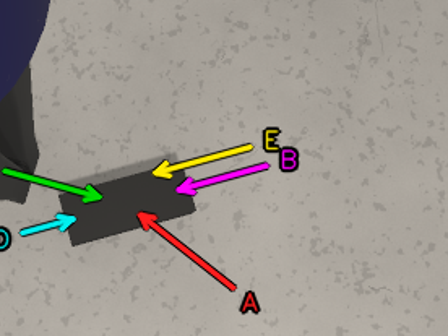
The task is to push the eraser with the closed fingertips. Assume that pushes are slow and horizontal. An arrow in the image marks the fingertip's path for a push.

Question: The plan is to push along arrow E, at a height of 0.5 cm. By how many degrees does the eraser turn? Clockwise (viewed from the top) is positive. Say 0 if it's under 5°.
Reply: -14
